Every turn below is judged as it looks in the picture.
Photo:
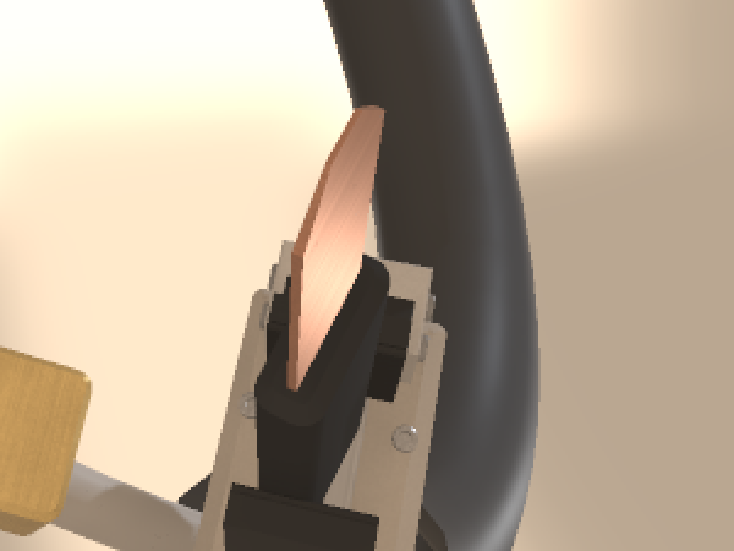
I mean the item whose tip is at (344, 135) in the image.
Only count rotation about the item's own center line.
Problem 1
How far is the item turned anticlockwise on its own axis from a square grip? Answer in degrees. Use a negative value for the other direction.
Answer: -15
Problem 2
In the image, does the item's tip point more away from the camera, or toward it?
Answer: toward
